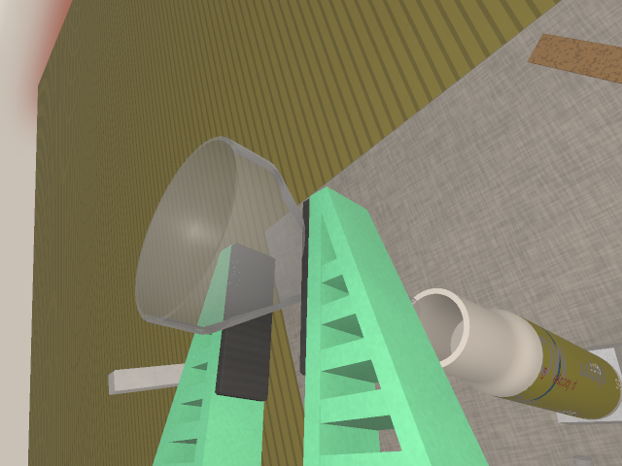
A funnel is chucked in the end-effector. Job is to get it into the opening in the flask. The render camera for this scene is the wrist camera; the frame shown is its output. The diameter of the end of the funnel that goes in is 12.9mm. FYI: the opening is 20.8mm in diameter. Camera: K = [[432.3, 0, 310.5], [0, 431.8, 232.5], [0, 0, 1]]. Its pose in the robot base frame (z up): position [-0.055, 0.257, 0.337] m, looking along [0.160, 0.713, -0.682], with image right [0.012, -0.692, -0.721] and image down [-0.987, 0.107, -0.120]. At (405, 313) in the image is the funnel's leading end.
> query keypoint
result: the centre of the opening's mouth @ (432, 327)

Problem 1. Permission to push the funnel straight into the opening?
Yes. It's lined up and straight, so slide it straight in.

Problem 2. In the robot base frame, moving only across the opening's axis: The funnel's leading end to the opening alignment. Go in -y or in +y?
-y

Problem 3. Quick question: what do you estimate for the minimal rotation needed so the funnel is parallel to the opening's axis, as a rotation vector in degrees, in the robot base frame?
[0, 0, 0]

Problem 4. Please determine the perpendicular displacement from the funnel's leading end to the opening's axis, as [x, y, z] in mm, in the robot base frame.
[-1.5, -2.0, 0.5]

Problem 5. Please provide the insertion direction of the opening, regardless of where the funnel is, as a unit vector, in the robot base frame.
[-0.24, -0.05, -0.97]
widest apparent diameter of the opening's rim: 69 px
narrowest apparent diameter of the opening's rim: 59 px
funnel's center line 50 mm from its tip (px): (270, 260)
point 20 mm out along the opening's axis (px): (390, 311)
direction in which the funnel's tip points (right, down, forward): [0.73, 0.35, 0.59]
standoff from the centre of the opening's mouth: 1.06 cm
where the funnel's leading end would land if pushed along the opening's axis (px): (426, 321)
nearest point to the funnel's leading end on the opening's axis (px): (410, 319)
